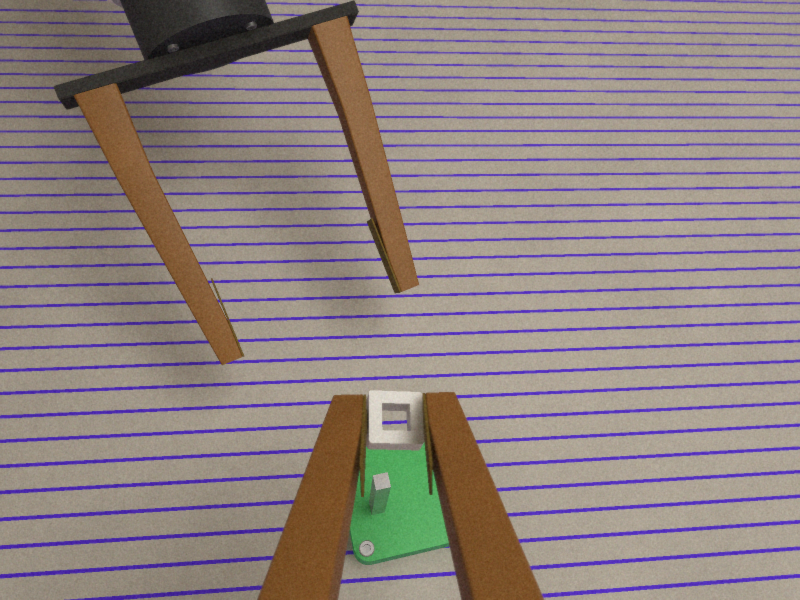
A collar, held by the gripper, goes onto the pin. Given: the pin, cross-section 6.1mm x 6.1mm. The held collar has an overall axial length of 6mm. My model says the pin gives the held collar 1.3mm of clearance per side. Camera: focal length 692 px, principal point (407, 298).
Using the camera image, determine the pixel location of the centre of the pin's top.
(381, 481)

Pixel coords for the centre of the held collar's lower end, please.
(393, 424)

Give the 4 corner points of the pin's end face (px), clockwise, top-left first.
(372, 475), (387, 472), (390, 487), (376, 490)

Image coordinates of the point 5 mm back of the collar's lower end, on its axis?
(395, 418)

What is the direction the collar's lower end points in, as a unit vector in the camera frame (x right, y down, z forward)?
[-0.17, 0.50, 0.85]

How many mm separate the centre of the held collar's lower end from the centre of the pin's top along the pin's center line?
Unclear when looking along the axis: about 64 to 93 mm. A side view would help.

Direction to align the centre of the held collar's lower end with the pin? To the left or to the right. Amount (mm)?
0 mm

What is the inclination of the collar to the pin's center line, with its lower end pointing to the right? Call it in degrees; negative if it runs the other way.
-4.9

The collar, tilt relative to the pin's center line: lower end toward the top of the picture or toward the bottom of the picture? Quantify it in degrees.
0.9 deg down

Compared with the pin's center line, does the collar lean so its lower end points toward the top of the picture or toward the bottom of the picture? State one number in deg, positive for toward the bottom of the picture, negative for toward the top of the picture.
0.9

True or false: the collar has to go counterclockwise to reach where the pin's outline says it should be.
True.

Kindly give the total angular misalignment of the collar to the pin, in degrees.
5.0
